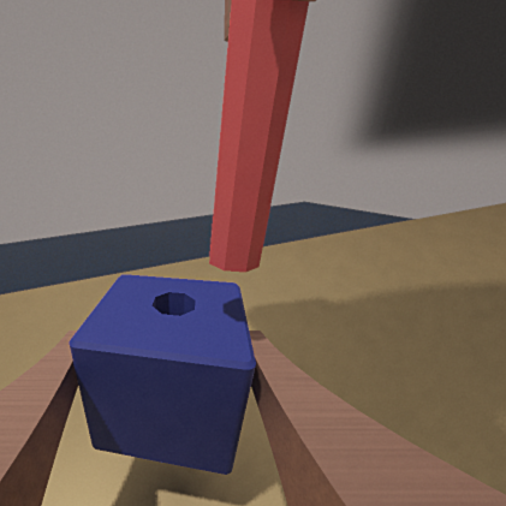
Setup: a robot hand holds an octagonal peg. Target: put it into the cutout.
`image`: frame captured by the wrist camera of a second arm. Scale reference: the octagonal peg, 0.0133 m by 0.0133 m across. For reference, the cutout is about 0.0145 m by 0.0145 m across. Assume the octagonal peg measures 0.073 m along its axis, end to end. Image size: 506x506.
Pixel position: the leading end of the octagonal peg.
[233, 261]

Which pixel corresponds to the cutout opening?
[174, 303]

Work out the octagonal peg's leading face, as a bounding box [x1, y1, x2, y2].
[209, 252, 258, 272]

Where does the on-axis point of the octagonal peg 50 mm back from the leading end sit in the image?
[265, 19]

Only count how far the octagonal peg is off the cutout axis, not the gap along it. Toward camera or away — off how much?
5.5 mm toward the camera.

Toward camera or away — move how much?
5.5 mm away from the camera.

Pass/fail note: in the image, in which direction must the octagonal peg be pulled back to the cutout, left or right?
Left

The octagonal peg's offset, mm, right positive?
17.3 mm

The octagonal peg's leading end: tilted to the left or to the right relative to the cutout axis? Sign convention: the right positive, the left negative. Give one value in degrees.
0

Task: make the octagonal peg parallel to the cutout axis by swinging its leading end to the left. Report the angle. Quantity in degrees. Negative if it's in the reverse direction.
0
